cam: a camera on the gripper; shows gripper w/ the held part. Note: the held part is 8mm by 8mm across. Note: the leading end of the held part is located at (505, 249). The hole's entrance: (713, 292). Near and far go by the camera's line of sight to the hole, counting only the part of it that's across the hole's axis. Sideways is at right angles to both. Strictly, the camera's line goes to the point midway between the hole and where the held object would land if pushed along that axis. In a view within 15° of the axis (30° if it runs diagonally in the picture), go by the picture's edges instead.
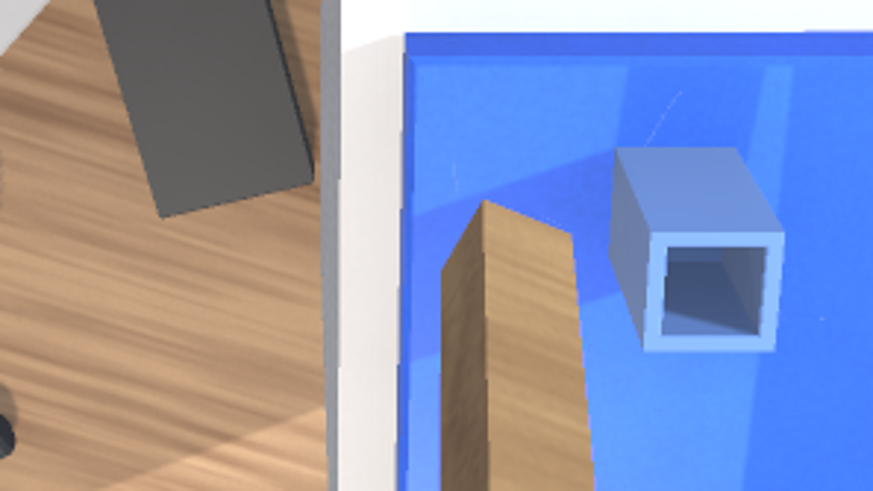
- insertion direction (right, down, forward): [0.01, -0.30, 0.95]
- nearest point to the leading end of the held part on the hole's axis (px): (741, 351)
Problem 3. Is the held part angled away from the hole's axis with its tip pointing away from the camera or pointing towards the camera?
towards
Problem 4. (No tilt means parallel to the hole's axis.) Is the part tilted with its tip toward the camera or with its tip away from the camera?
It's tilted 8° with its tip toward the camera.
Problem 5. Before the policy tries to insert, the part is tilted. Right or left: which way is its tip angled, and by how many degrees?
Right, 8 degrees
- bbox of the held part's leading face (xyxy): [441, 196, 571, 301]
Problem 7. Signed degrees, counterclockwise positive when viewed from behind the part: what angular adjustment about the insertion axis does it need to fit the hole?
+23
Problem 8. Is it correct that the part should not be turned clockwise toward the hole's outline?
Yes
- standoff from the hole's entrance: 10.7 mm
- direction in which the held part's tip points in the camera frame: [0.09, -0.47, 0.88]
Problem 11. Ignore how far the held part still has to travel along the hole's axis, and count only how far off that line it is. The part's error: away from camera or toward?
Toward the camera.
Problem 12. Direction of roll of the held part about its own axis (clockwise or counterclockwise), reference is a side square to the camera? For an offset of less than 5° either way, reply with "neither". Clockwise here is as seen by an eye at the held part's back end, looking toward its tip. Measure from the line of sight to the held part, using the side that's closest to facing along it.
clockwise
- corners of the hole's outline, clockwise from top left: (667, 248), (766, 248), (758, 336), (661, 335)
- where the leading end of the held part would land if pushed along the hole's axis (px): (492, 195)
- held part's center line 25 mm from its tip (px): (514, 464)
